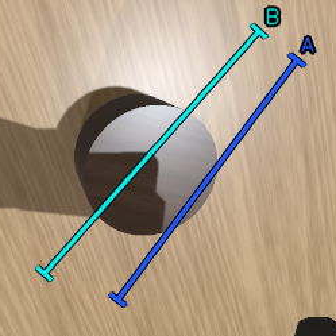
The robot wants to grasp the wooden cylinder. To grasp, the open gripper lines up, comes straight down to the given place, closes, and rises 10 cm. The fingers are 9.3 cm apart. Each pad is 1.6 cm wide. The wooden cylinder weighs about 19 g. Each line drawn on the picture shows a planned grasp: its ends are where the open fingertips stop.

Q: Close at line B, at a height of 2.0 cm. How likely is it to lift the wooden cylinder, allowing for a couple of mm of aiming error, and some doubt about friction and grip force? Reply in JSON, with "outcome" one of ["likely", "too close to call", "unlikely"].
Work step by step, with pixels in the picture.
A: Open fingertips: [44, 273] and [259, 31]
Way in: clear.
The fingers overlap it by 0.6 cm from their tips.
Width at the pads: 3.8 cm
Once gripped, the pads press on it head-on.
Weight: about 19 g
Center of mass: [140, 163], 0.2 cm horizontally from the middle of where it's gripped
The pads can hold that.
Answer: {"outcome": "likely"}
